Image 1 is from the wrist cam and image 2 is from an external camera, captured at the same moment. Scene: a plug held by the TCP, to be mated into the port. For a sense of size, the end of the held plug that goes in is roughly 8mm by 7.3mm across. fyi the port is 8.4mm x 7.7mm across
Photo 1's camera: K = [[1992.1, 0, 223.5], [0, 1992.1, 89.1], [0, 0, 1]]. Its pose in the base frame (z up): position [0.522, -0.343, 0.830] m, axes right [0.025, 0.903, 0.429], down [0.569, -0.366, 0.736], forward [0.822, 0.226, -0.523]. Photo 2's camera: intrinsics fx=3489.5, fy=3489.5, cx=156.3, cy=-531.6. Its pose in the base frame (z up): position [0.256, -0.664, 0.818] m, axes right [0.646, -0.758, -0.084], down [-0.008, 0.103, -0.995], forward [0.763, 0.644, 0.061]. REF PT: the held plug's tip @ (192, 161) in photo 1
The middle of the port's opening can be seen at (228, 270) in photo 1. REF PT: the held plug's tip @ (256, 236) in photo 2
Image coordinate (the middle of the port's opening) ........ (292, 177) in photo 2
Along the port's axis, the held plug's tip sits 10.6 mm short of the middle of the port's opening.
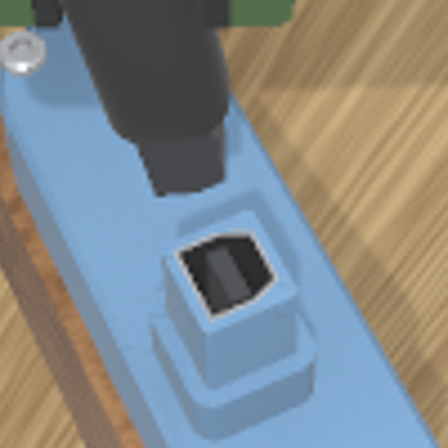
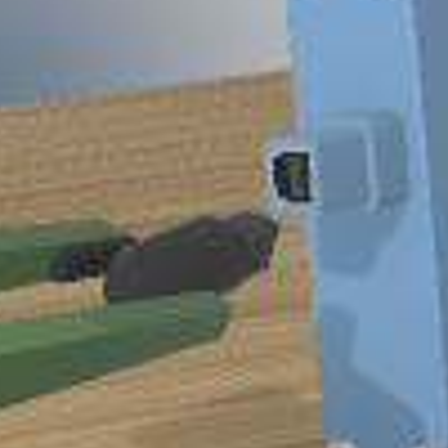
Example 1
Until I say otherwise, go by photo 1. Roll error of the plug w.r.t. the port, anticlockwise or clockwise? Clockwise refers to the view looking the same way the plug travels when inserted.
Clockwise
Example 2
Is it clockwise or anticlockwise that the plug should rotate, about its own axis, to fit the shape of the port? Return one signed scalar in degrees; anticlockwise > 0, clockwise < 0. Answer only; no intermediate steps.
25
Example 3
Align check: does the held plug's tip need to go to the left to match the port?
No
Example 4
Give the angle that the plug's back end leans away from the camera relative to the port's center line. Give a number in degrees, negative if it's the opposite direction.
-1
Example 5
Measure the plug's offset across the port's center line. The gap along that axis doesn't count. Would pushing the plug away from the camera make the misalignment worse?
Yes
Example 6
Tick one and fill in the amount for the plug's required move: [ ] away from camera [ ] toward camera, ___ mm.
Toward camera, 7 mm
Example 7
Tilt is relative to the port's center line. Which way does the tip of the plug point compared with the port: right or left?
Right
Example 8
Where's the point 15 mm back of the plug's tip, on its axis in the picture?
(163, 81)
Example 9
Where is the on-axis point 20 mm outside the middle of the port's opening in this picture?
(223, 167)
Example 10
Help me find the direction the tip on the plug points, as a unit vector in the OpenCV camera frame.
[0.17, 0.54, 0.83]
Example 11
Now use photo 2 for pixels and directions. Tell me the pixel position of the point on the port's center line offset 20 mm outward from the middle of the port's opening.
(214, 197)
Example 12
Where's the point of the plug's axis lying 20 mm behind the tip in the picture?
(191, 263)
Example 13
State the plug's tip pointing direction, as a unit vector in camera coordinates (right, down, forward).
[0.53, -0.03, 0.85]
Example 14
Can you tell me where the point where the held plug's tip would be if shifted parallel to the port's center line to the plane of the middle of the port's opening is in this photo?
(297, 224)
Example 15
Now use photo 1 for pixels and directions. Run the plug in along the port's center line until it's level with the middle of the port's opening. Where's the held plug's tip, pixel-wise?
(195, 214)
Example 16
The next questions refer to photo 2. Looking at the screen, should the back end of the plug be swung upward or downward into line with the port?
upward
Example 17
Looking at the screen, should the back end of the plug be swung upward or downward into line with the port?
upward
